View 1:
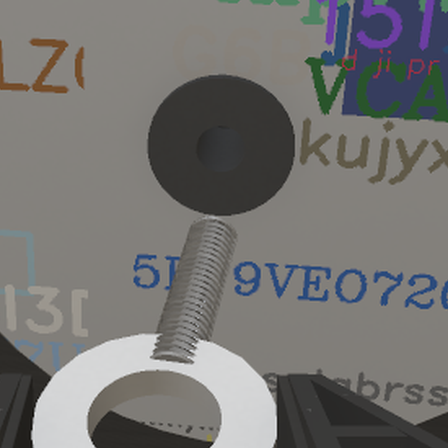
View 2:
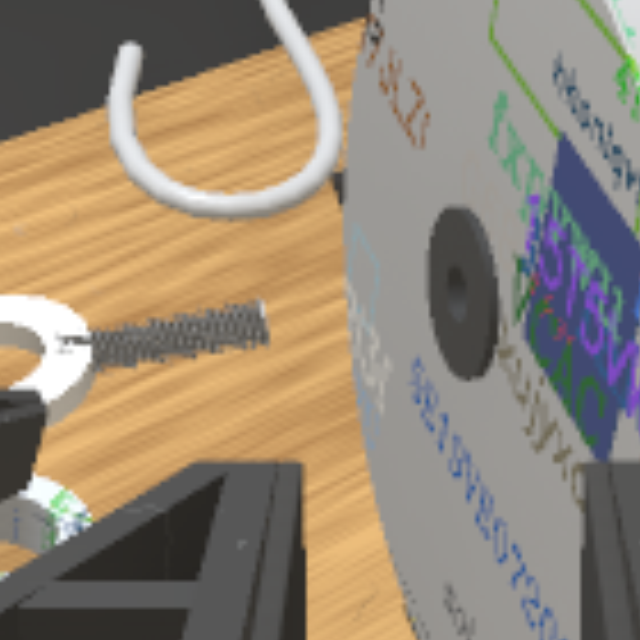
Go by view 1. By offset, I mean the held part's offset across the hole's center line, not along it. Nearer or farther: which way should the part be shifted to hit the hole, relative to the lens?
Nearer

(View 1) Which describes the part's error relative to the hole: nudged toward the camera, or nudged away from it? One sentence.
It's nudged away from the camera.

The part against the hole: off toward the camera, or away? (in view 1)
away

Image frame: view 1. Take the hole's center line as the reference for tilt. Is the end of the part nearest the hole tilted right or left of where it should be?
right

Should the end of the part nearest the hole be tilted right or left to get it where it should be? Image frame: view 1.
left

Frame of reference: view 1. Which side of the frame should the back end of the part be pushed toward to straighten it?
Right

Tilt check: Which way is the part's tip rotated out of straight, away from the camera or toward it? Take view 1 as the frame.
The tip is rotated 11° toward the camera.

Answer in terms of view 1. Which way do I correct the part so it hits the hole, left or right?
left
